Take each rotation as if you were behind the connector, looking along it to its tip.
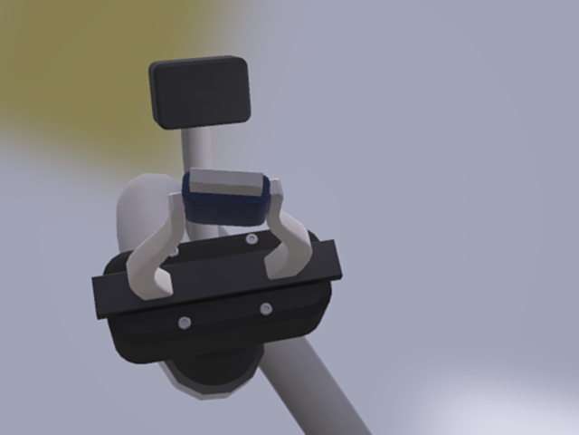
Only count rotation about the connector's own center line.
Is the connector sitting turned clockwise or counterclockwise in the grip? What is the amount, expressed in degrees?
13 degrees counterclockwise

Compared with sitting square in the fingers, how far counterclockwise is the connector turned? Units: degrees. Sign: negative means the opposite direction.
13
